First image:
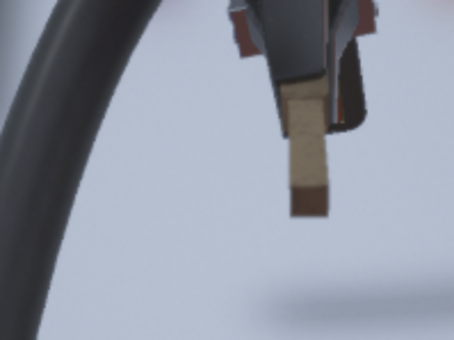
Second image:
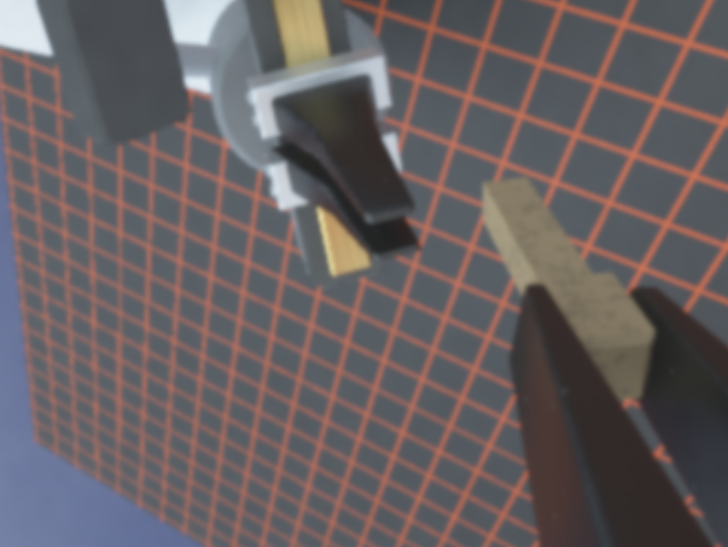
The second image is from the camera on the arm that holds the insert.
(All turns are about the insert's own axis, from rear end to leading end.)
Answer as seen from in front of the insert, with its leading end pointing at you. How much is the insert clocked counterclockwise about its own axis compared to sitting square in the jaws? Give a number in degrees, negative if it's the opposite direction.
-9
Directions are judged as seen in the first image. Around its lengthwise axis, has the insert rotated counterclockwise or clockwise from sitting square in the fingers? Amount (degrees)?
Clockwise, 9°
